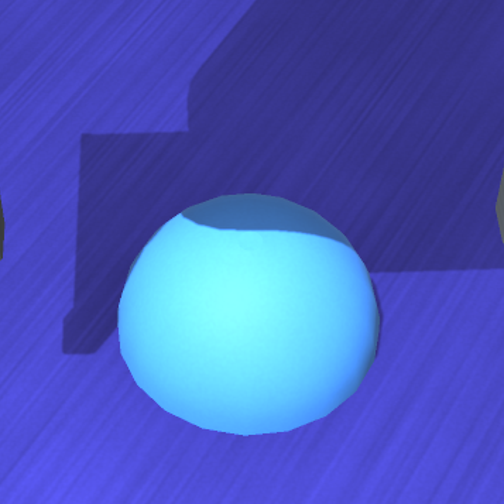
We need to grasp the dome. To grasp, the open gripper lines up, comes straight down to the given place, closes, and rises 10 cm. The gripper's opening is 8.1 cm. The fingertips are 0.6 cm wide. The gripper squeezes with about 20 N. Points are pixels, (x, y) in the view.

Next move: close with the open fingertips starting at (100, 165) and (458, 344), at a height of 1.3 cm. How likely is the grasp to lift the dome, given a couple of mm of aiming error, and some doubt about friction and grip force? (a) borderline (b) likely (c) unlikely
a
